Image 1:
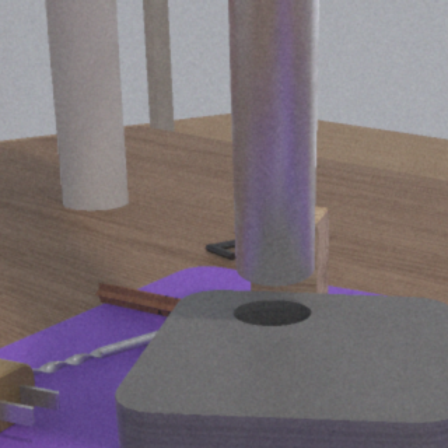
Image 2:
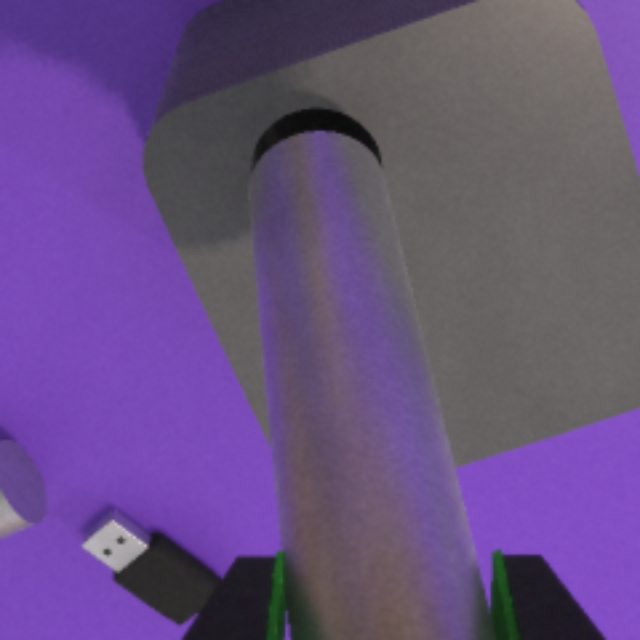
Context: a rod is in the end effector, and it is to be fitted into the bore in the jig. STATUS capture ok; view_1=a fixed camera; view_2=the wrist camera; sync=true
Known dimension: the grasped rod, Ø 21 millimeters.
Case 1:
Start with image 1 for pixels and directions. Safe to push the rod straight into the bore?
Not yet. Tilt the rod's tail end 11 deg away from the camera, pivoting on its tip. Shift the rod 0.9 mm left and 1.6 mm toward the camera. Then push it straight in.
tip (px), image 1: (275, 267)
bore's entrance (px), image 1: (272, 312)
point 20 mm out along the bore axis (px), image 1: (271, 241)
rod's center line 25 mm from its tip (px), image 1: (274, 180)
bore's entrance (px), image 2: (316, 169)
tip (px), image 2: (316, 190)
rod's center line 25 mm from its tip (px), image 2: (333, 289)
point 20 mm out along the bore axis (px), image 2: (316, 222)
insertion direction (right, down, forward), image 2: [-0.03, -0.40, 0.92]
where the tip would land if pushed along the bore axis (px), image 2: (316, 159)
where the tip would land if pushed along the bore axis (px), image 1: (275, 310)
